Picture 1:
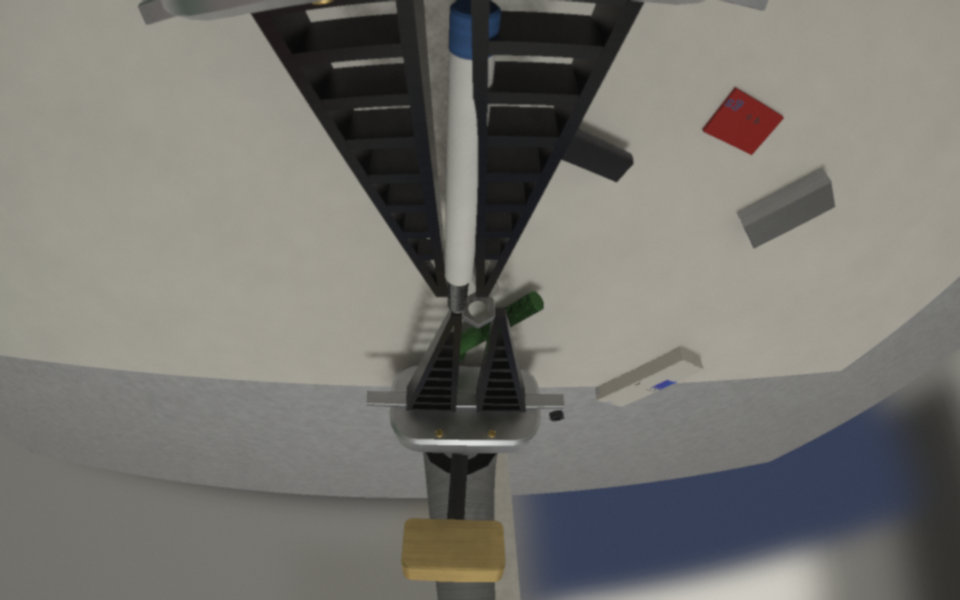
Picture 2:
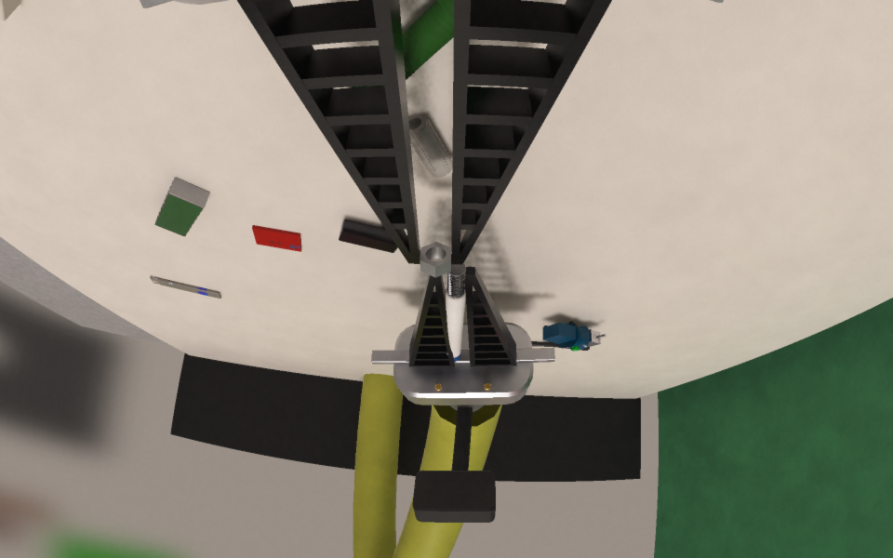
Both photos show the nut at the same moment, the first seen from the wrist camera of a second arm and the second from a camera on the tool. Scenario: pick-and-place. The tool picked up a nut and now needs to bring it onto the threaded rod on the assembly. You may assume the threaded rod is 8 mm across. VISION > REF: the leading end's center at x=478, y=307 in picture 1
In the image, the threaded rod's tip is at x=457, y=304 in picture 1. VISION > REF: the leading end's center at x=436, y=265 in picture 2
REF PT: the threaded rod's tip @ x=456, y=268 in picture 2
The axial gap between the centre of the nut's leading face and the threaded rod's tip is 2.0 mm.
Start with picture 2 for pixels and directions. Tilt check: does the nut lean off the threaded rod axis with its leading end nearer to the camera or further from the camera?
Nearer

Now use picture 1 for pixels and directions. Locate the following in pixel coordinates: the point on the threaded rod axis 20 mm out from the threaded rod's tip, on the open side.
x=456, y=326

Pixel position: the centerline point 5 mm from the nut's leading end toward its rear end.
x=478, y=309

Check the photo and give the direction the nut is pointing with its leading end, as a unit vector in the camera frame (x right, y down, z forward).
[0.05, -0.24, -0.97]

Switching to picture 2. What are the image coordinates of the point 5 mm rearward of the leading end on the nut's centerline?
x=435, y=256

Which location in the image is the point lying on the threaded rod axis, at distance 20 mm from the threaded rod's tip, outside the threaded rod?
x=457, y=243

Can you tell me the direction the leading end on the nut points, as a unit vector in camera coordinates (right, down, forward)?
[0.01, 0.67, 0.74]

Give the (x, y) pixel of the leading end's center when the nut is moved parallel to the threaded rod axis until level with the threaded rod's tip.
x=436, y=267

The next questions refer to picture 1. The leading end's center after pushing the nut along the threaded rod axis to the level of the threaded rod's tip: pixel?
x=479, y=304

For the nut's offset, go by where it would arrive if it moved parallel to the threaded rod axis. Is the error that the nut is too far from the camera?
Yes

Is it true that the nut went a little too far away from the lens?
Yes
